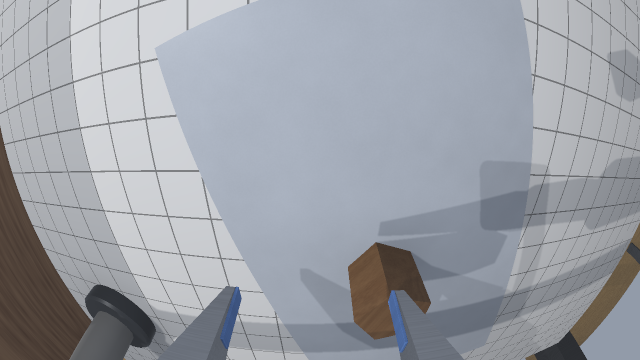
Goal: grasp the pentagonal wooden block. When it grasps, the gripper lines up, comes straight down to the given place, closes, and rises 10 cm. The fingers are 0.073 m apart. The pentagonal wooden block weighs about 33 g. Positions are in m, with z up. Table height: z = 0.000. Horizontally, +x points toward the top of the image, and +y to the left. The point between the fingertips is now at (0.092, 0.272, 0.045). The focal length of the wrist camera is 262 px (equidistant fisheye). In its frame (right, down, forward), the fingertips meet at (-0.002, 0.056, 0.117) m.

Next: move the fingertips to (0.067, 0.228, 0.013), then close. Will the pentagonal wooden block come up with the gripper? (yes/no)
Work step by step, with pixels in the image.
Open fingertips: (328, 281) and (435, 277)
Their height above the table: 0.013 m
Way in: clear.
The fingers overlap it by 0.032 m from their tips.
Width at the pads: 0.040 m
Once gripped, the pads press on it head-on.
Weight: about 33 g
Center of mass: (386, 291), 0.004 m horizontally from the middle of where it's gripped
The pads can hold that.
Answer: yes
